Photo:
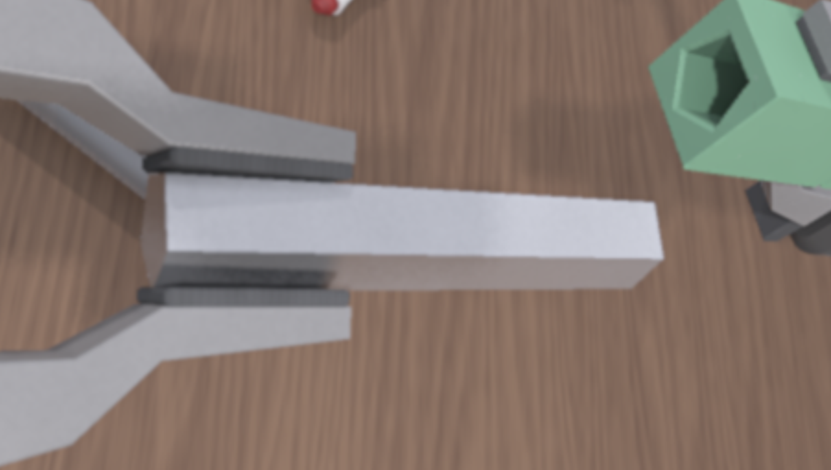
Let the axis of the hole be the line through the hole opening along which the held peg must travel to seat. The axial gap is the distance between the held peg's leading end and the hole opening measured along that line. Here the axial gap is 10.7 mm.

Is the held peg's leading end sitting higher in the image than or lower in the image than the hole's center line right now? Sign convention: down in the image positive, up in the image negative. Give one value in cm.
+2.87

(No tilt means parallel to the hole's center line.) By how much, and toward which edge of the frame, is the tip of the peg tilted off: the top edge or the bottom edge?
2° toward the top edge

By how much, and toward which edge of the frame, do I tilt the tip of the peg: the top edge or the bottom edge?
2° toward the bottom edge

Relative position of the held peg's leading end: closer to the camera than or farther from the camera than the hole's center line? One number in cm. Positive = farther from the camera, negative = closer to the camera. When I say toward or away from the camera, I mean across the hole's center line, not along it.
+0.11

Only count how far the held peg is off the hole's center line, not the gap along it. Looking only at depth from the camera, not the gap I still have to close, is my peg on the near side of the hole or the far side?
It's on the far side.

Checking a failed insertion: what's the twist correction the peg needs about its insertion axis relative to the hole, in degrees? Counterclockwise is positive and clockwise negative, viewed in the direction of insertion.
12°

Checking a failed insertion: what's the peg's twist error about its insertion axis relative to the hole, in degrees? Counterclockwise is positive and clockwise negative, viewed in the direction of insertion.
-12°

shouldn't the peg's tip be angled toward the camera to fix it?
no

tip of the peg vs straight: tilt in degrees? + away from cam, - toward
-4°
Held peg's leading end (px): (633, 240)
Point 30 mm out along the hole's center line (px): (575, 50)
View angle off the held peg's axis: 50 degrees
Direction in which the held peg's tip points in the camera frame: [0.83, 0.03, 0.56]
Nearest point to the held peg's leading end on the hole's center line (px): (664, 70)
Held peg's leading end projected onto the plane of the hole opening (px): (677, 243)
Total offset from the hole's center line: 2.87 cm
